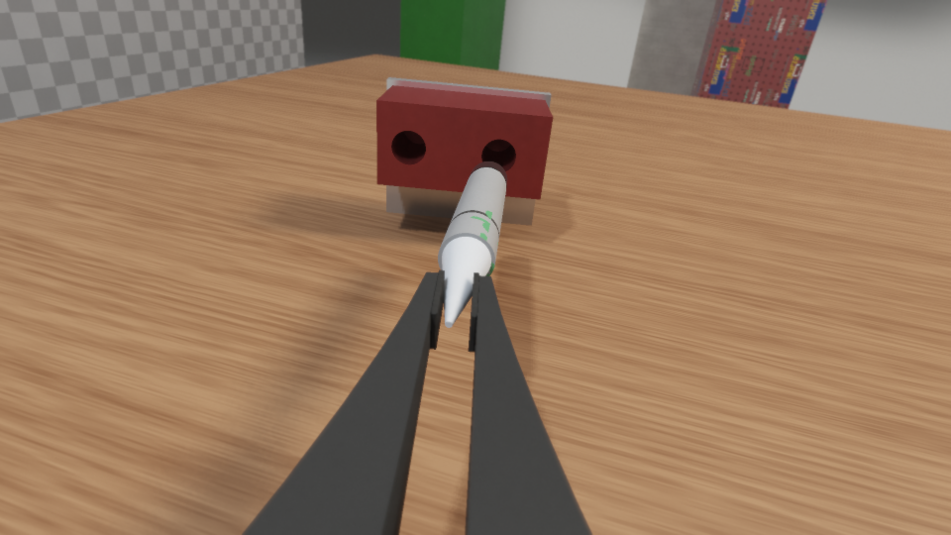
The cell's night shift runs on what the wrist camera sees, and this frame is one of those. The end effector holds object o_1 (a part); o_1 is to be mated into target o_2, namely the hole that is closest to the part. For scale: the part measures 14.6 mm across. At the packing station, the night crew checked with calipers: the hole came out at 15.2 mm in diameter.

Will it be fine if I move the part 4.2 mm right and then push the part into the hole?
Not yet. Tilt the part's tail end 4 degrees right and 4 degrees to the far side, pivoting on its leading end. Then make that move, and guide it straight in.
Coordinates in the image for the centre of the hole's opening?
(498, 156)
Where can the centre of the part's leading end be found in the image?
(488, 179)
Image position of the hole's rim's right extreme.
(516, 156)
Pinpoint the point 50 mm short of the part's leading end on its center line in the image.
(476, 222)
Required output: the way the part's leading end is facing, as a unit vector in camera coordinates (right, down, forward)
[0.09, -0.41, 0.91]
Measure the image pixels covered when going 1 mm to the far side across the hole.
2.2
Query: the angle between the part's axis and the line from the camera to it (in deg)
15 degrees
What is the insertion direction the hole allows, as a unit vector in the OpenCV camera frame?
[0.03, -0.47, 0.88]
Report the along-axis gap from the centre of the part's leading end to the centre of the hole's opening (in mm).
32.0 mm
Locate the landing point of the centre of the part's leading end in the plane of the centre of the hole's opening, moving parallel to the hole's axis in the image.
(489, 156)
